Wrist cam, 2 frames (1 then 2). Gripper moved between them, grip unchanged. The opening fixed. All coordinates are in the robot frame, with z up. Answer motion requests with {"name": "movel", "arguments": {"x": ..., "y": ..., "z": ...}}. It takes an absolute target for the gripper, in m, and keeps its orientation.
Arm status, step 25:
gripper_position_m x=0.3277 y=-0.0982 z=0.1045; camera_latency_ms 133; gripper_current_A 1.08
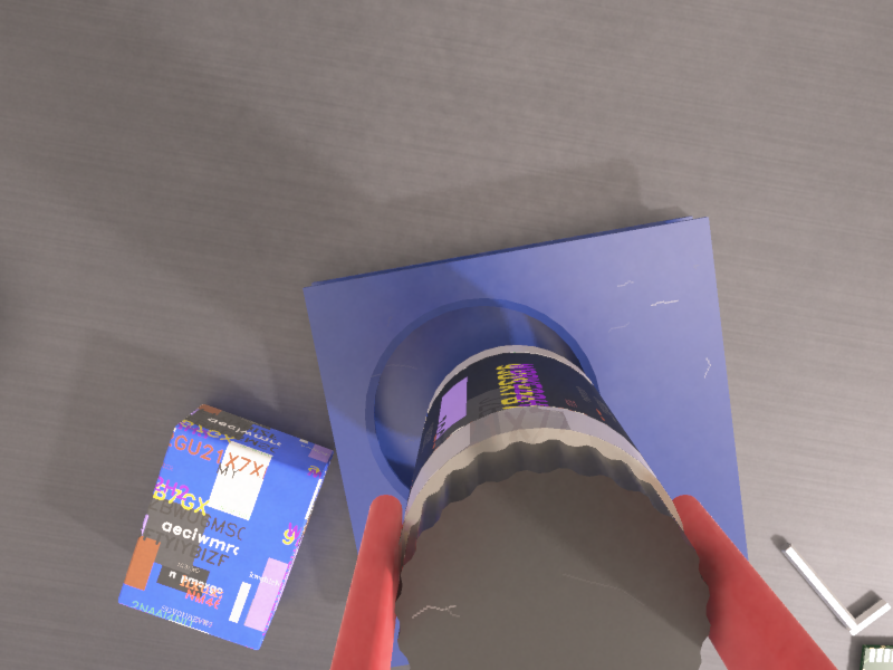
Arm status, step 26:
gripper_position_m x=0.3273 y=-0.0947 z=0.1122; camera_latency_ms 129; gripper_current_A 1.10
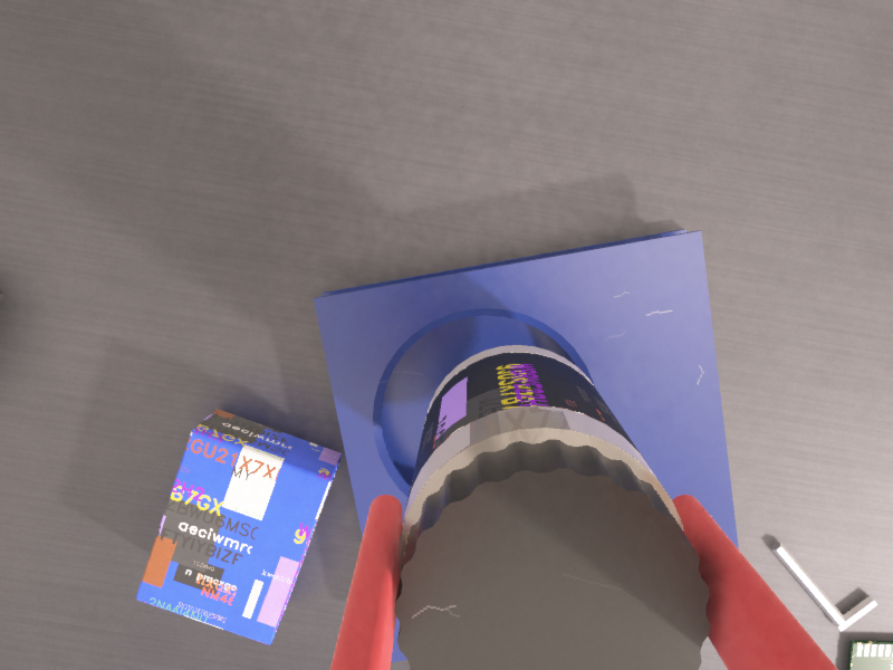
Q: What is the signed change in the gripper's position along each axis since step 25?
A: x=-0.0004 y=0.0035 z=0.0077

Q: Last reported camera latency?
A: 129 ms

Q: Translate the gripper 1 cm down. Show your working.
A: Now at x=0.3273 y=-0.0947 z=0.1122
Move by x=0.0000 y=0.0000 z=-0.0100
x: 0.3273 + 0.0000 = 0.3273
y: -0.0947 + 0.0000 = -0.0947
z: 0.1122 - 0.0100 = 0.1022
Answer: {"name": "movel", "arguments": {"x": 0.3273, "y": -0.0947, "z": 0.1022}}
